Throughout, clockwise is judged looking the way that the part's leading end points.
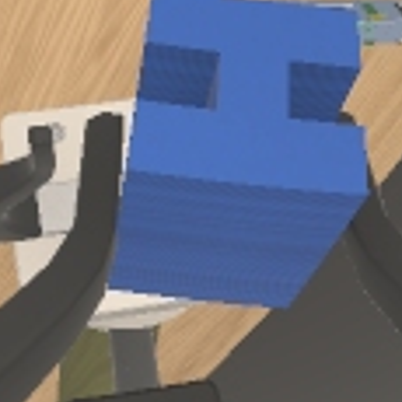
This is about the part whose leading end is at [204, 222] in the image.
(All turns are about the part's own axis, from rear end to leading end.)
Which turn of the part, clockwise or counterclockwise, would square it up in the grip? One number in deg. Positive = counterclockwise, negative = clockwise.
6
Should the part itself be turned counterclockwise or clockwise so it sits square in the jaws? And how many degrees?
counterclockwise, 6°
